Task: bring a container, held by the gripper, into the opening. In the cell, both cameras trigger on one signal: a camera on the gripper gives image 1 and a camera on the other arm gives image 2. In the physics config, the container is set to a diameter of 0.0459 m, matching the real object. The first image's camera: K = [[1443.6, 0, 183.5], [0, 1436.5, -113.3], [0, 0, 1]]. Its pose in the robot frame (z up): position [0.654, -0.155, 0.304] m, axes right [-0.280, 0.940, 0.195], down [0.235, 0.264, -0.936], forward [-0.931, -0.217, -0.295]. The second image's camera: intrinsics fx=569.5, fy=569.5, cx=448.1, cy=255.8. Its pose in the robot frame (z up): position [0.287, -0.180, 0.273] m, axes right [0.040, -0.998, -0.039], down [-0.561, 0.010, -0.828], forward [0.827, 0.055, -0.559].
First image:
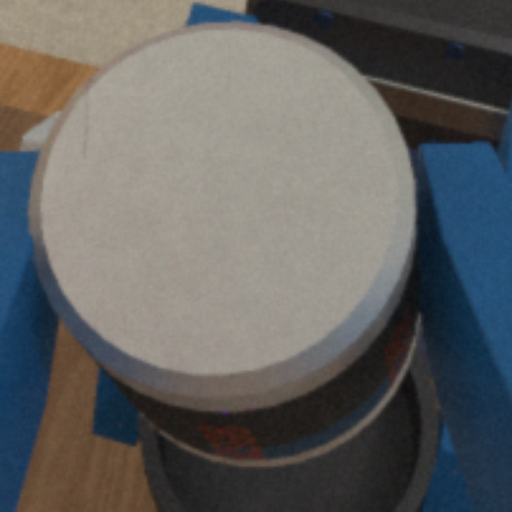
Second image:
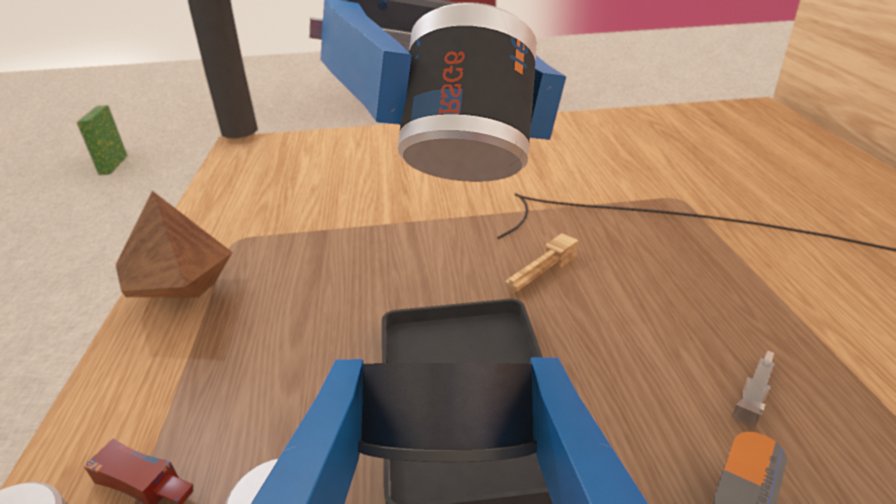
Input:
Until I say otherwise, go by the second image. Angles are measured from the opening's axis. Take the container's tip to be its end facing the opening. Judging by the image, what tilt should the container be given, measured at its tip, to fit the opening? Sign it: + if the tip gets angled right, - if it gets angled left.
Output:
5°
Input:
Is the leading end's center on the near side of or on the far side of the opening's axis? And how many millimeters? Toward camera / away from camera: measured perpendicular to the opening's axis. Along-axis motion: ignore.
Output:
3.7 mm to the near side
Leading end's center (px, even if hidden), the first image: x=259, y=301
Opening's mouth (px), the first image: x=287, y=417
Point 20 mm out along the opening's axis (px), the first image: x=287, y=398
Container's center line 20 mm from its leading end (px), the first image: x=243, y=261
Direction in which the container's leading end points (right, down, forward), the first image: [0.15, 0.52, 0.84]
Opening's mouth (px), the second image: x=447, y=364
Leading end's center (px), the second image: x=462, y=162
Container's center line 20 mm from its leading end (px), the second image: x=467, y=109
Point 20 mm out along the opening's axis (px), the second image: x=447, y=304
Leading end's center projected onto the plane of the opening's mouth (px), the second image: x=462, y=363
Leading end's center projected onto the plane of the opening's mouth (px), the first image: x=266, y=389
